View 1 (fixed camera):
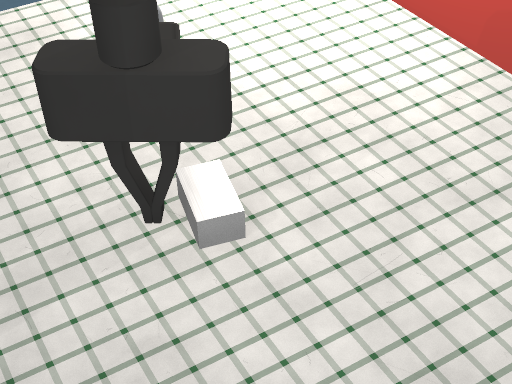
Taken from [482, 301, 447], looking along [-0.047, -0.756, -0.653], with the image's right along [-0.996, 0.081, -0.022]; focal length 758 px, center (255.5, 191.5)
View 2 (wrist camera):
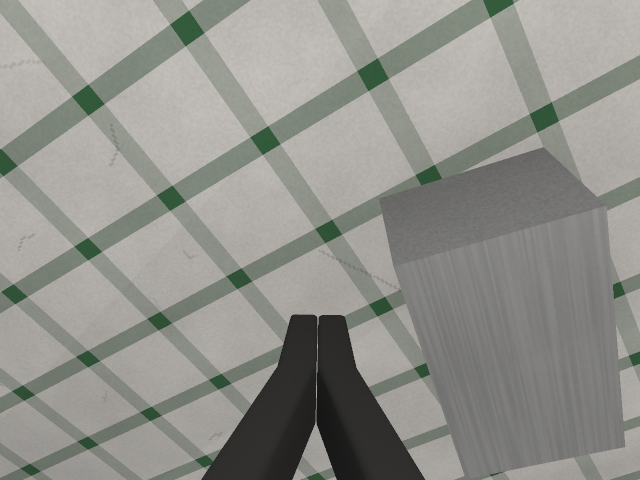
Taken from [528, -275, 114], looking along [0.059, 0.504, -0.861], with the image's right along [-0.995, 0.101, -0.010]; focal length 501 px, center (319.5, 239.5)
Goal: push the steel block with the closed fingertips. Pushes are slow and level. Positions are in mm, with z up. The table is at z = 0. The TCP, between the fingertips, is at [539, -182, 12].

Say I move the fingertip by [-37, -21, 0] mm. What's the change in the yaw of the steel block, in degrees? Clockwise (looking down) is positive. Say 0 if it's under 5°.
30
